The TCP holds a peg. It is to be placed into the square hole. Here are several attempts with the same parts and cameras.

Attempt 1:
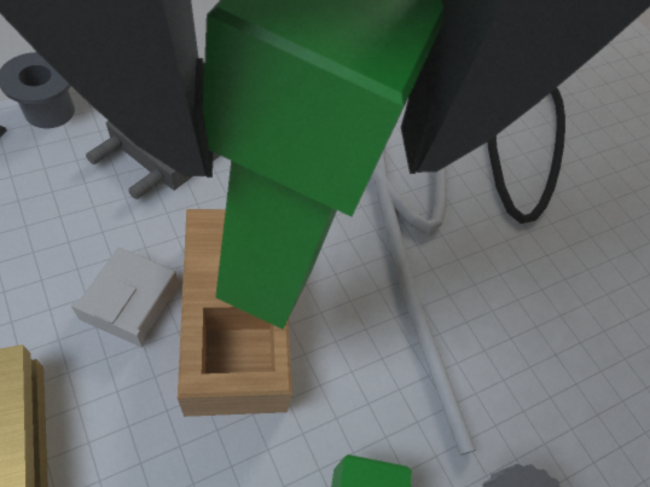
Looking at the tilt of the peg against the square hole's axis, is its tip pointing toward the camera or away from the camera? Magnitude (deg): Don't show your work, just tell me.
Toward, 0.3°
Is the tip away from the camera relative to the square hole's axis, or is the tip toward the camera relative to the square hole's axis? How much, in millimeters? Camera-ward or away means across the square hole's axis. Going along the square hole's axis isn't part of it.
Away, 4 mm
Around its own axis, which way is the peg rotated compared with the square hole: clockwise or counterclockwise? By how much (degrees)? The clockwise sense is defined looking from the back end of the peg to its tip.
Clockwise, 26.5°
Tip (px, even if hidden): (264, 287)
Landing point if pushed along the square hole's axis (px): (261, 326)

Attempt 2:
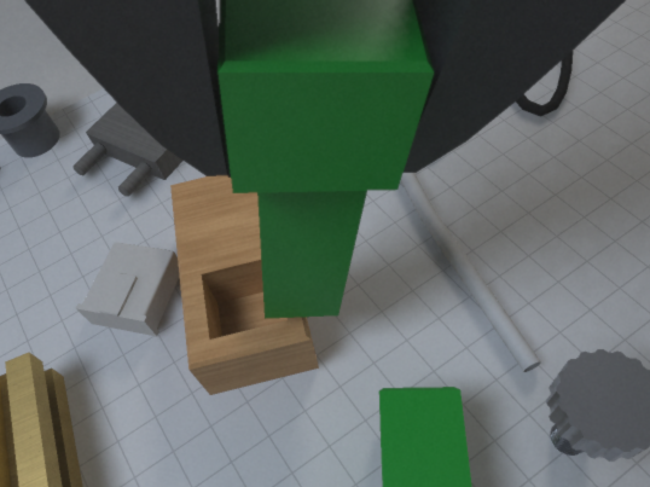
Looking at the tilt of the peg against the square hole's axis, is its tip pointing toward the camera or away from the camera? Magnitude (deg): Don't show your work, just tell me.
Away, 5.8°
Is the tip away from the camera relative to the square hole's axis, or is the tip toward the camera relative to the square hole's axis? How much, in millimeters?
Toward, 6 mm
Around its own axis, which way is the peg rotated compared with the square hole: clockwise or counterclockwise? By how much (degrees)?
Clockwise, 8.3°
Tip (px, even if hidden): (299, 286)
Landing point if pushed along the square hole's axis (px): (301, 293)

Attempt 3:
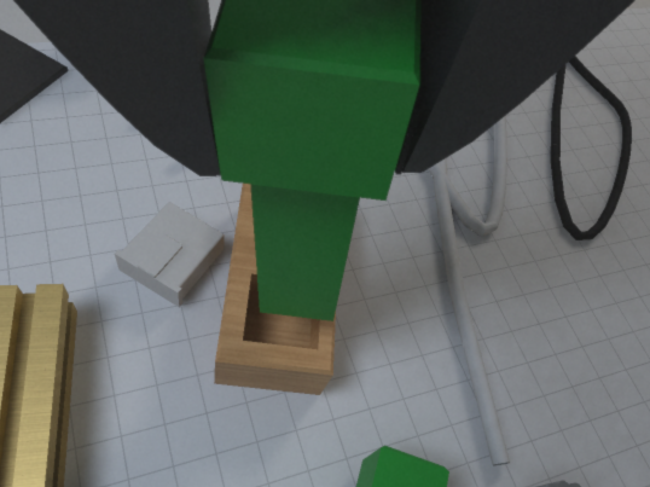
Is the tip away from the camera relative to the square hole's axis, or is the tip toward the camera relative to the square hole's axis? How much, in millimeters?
Away, 1 mm
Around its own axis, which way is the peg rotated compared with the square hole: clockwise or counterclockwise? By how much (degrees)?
Clockwise, 2.8°
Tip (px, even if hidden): (300, 286)
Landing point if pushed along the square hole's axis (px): (293, 309)

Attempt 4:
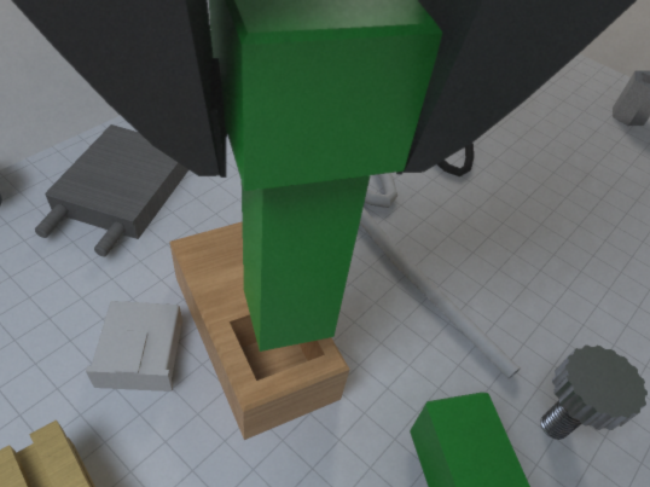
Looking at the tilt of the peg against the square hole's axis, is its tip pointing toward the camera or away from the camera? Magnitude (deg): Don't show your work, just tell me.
0.0°
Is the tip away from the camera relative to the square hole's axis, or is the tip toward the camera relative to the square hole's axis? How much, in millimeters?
Toward, 6 mm
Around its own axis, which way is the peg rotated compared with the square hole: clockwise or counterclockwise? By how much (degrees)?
Clockwise, 10.0°
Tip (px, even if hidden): (287, 315)
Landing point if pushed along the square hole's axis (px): (284, 354)

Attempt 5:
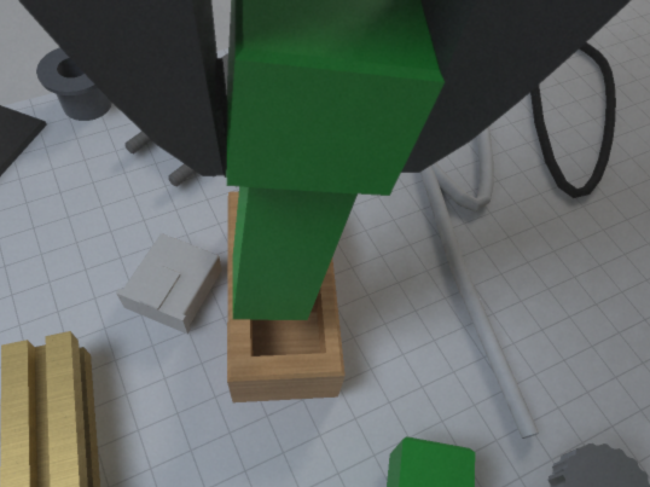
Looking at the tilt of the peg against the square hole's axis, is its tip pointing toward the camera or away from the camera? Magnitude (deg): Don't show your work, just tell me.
Toward, 0.4°
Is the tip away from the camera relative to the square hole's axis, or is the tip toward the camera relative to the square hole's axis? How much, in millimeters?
Away, 1 mm
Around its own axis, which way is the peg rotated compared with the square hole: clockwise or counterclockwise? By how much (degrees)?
0.0°
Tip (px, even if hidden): (268, 289)
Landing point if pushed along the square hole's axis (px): (269, 316)

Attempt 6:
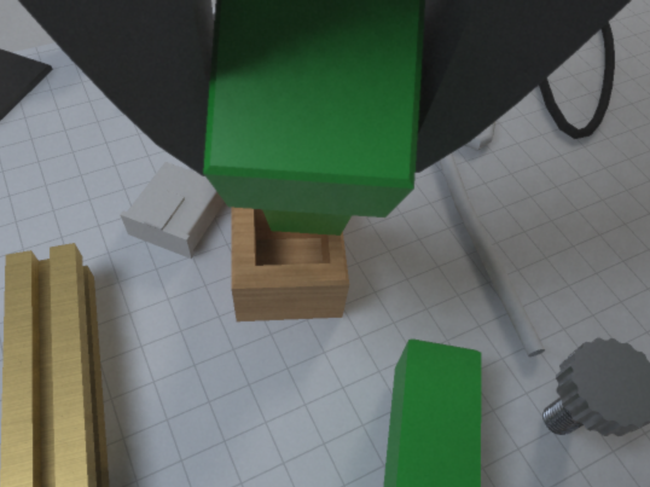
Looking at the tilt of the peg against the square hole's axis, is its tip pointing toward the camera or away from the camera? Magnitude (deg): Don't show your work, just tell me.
Away, 29.0°
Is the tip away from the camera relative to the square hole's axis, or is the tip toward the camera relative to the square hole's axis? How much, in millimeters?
Away, 4 mm
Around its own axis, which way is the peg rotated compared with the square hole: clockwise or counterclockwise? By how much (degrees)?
Clockwise, 6.8°
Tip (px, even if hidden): (308, 199)
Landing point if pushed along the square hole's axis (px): (306, 224)

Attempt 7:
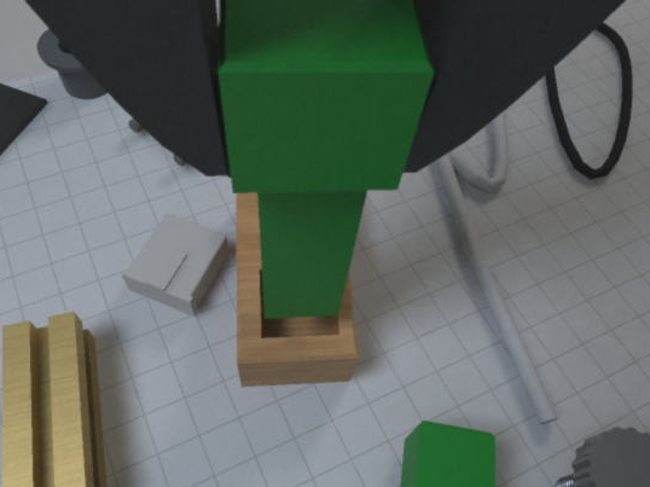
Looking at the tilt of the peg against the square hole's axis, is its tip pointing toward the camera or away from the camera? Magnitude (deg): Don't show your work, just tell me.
0.0°
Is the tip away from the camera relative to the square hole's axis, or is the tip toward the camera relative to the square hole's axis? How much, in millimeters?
0 mm
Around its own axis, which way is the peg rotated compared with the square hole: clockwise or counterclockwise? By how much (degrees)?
0.0°
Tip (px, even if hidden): (299, 286)
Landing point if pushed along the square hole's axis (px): (298, 301)

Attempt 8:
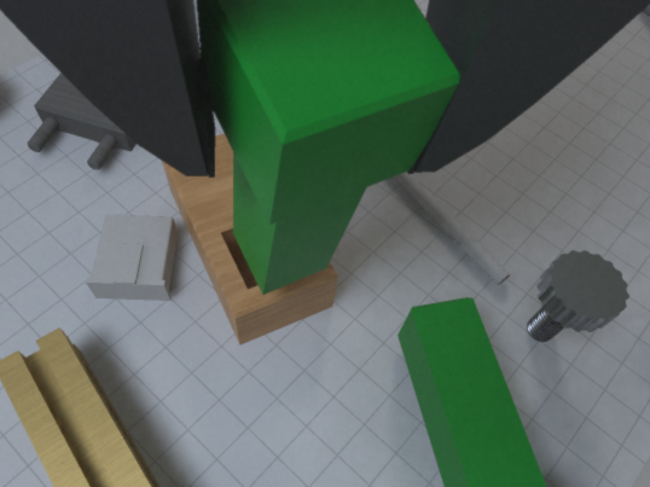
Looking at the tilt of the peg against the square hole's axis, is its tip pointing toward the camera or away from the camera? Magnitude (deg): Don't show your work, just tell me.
Away, 10.7°
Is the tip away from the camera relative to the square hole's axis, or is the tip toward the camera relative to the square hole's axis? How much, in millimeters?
Toward, 10 mm
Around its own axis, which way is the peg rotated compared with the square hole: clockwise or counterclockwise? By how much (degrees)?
Counterclockwise, 1.5°
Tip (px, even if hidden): (279, 252)
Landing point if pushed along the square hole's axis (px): (279, 274)
